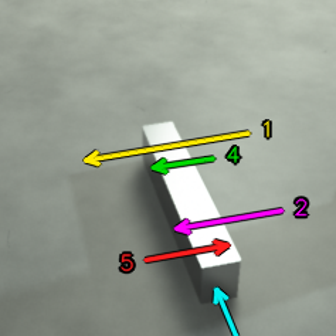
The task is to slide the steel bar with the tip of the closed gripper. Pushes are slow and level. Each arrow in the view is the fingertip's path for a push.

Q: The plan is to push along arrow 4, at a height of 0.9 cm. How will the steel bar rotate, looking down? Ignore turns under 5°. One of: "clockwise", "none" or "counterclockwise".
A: counterclockwise

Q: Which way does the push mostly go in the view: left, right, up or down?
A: left

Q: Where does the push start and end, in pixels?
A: From (213, 158) to (153, 167)
